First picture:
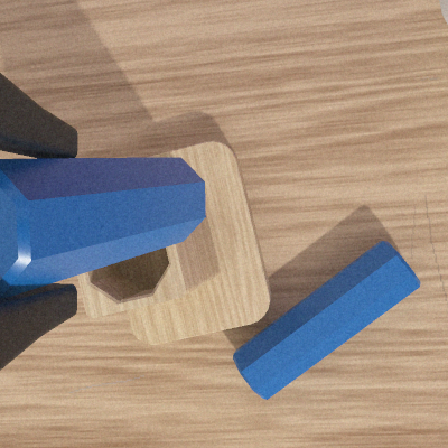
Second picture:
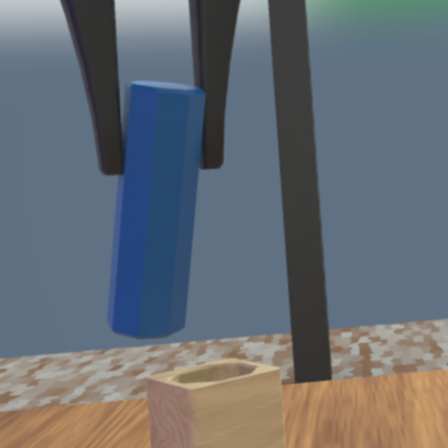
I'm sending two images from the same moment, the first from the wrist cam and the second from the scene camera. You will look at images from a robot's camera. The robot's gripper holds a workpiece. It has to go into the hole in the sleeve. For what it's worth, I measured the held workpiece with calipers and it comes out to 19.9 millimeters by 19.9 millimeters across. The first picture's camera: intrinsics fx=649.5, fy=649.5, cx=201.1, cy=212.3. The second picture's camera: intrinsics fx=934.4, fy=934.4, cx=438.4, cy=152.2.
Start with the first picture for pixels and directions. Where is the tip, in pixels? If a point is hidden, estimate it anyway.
[168, 199]
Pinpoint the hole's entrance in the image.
[124, 256]
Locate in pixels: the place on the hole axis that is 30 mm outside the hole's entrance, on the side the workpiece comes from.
[86, 263]
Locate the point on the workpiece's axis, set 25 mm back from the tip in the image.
[117, 207]
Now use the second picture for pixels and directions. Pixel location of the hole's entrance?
[213, 372]
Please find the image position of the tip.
[145, 328]
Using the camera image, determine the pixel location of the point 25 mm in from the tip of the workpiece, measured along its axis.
[152, 242]
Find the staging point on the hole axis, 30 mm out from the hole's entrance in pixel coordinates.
[205, 264]
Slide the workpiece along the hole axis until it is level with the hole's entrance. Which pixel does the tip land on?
[148, 373]
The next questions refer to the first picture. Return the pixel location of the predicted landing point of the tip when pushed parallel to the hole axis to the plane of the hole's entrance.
[178, 201]
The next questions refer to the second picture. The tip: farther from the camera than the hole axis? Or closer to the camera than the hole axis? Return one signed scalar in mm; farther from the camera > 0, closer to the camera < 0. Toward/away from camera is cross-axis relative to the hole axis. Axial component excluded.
+10.8
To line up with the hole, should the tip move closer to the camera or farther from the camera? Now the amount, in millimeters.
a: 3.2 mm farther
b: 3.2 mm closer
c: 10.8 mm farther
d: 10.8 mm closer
d
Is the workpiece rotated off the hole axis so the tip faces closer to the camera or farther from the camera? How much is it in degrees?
10.9° farther
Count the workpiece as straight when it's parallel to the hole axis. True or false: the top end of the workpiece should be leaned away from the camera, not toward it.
True
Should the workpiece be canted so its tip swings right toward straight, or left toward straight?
Right
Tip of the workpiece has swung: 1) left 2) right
1
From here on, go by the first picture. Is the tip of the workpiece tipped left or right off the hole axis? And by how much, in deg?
12.4° right
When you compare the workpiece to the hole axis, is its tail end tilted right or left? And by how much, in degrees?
12.4° left
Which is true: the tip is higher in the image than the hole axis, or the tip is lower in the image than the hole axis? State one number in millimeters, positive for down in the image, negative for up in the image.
-14.4
